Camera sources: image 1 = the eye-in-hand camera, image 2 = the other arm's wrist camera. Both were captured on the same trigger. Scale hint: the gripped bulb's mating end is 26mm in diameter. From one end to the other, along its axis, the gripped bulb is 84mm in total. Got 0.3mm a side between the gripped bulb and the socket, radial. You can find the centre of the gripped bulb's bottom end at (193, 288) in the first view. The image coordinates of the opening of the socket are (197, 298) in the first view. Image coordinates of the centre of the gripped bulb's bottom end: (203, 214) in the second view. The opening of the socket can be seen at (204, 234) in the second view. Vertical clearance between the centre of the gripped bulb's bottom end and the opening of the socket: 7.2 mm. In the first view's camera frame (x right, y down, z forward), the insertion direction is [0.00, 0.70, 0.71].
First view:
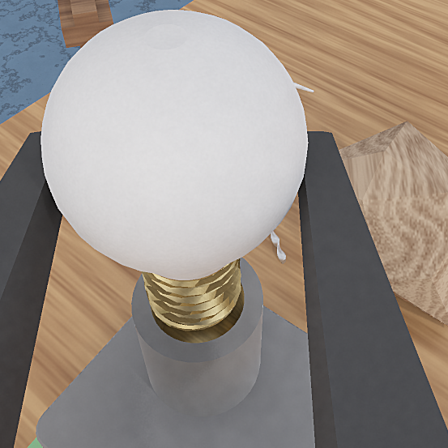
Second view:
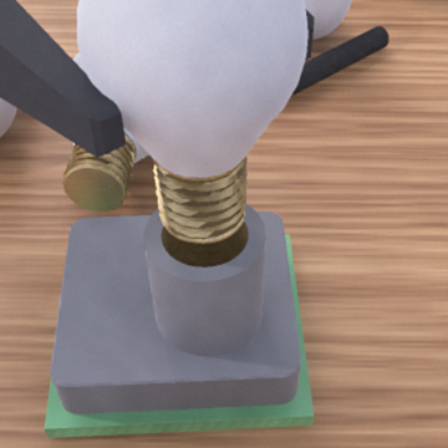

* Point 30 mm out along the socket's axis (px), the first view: (191, 236)
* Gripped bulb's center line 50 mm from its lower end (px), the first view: (180, 167)
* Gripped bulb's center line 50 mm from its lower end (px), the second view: (195, 65)
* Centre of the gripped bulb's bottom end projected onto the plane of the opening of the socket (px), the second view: (204, 231)
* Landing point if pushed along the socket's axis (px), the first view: (195, 302)
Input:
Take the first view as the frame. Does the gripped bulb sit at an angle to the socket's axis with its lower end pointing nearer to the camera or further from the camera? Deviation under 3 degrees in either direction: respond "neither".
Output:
neither
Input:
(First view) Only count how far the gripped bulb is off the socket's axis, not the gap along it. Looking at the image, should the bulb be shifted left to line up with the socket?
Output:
No
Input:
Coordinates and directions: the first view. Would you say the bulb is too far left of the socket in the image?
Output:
Yes
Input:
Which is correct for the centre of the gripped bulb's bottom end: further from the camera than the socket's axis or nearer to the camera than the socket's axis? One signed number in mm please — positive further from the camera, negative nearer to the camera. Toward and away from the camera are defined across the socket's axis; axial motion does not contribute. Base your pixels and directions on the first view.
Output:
-1
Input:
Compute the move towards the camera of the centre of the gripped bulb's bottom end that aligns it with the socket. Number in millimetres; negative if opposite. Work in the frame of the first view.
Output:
-1
